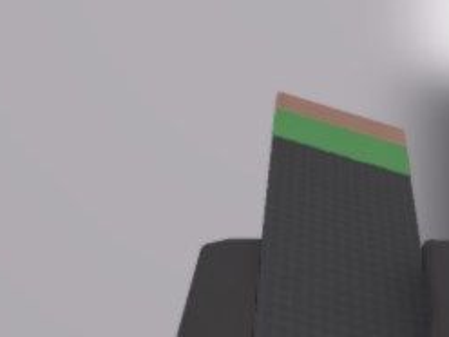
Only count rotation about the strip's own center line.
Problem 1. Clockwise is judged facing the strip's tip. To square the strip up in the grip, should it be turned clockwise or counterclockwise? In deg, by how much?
19 deg clockwise

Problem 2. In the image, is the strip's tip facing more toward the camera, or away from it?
Away

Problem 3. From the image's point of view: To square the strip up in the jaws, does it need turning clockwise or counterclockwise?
Counterclockwise
